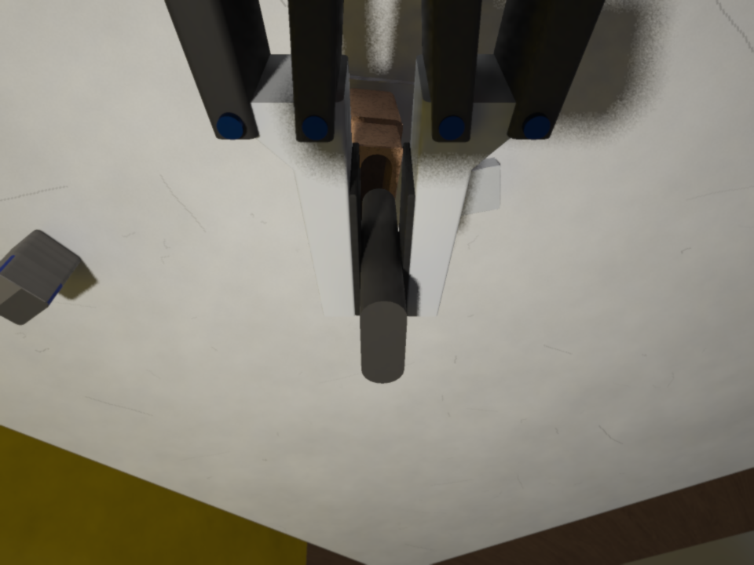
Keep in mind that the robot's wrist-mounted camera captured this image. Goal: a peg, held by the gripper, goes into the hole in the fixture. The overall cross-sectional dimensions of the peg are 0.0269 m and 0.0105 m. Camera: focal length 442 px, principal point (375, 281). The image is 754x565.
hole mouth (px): (373, 191)
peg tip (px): (378, 226)
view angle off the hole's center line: 30°
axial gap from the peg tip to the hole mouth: 14.6 mm
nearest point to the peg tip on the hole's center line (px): (376, 214)
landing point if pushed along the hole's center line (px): (375, 203)
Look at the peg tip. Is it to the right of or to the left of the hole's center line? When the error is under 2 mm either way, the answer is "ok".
ok
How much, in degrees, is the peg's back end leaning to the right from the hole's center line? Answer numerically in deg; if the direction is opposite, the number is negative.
-3
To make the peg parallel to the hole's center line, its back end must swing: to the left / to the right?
right
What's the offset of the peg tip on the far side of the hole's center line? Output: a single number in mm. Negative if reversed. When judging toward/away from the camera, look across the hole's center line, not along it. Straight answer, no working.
+4.7
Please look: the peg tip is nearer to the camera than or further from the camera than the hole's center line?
further
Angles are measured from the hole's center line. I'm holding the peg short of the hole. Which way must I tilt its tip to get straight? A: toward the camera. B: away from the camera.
A
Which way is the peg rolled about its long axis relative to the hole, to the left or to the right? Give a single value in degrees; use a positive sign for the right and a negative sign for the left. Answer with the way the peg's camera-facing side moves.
-7
